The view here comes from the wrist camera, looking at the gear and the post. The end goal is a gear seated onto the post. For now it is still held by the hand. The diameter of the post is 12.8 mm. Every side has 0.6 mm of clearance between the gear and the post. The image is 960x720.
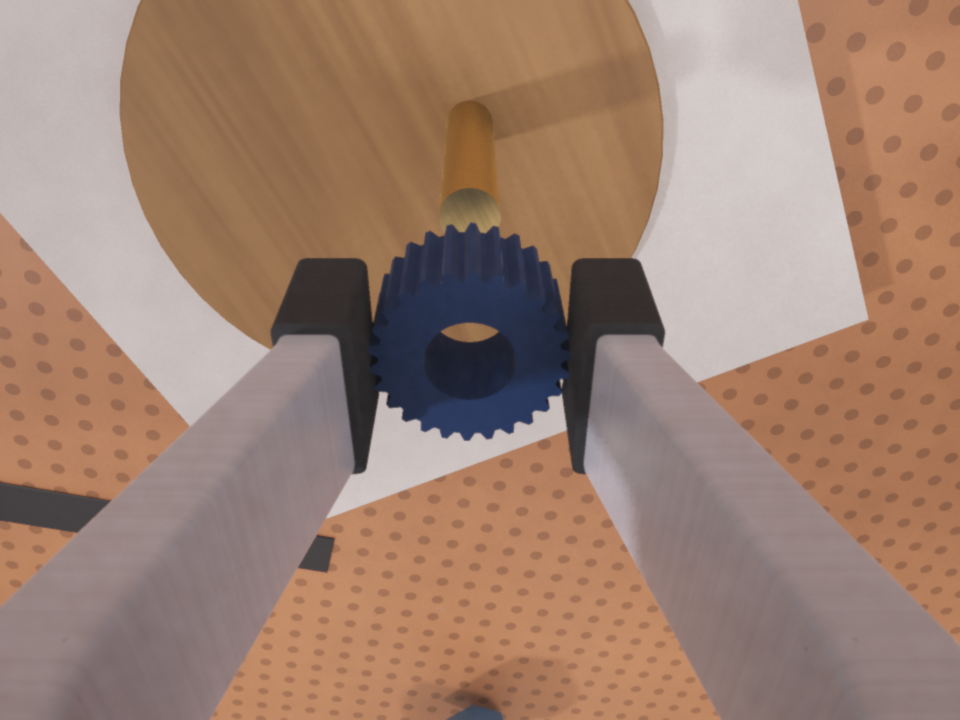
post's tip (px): [469, 217]
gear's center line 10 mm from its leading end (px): [469, 338]
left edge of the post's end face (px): [439, 217]
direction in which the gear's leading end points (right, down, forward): [-0.01, -0.56, 0.83]
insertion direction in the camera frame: [-0.01, -0.56, 0.83]
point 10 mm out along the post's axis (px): [469, 238]
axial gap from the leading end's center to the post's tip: 34.9 mm
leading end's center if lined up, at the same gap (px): [470, 301]
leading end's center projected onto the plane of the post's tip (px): [469, 222]
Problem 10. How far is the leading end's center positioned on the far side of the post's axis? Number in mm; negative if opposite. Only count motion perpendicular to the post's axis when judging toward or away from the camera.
1.1
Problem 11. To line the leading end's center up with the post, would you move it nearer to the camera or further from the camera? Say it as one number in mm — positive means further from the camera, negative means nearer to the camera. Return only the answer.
-1.1
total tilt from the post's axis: 0°
